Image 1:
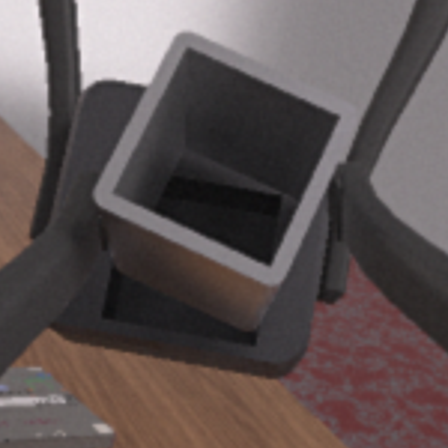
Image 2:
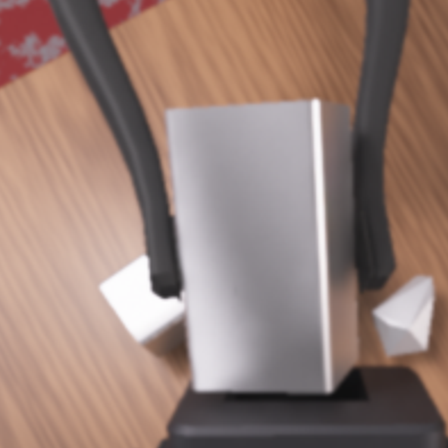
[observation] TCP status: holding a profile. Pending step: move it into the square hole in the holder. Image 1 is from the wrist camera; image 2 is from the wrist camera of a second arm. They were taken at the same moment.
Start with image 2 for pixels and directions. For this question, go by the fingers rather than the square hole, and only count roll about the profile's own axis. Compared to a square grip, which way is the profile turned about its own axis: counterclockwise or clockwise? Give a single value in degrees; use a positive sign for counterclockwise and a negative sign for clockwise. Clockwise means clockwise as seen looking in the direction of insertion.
-27

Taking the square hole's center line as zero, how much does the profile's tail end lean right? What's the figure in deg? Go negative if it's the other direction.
-3

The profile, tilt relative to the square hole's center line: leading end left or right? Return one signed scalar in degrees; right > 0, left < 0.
+3

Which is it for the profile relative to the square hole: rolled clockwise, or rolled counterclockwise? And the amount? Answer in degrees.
15° clockwise

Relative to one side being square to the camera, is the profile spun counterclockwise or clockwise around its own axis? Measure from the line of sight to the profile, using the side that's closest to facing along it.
Clockwise

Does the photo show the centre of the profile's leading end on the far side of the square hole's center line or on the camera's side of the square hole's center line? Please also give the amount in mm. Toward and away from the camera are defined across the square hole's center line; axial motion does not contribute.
5 mm to the camera's side

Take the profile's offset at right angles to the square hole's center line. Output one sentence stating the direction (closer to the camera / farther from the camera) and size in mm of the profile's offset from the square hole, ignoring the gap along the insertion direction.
The profile is 5 mm closer to the camera.

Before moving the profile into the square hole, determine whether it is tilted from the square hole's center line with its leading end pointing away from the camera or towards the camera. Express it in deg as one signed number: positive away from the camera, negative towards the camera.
+1
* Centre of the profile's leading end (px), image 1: (215, 231)
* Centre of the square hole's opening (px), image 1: (192, 255)
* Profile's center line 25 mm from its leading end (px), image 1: (220, 201)
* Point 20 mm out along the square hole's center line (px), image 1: (188, 235)
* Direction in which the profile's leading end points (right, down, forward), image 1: [-0.04, 0.26, 0.97]
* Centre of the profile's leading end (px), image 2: (279, 372)
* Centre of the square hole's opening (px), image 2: (296, 383)
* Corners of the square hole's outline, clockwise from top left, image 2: (233, 368), (359, 367), (369, 401), (223, 402)
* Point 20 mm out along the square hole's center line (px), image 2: (295, 294)
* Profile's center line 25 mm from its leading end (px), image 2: (271, 256)
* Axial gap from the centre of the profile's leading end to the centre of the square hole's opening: 4 mm
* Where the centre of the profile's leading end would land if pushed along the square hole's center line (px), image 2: (279, 388)
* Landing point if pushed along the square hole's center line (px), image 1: (216, 235)
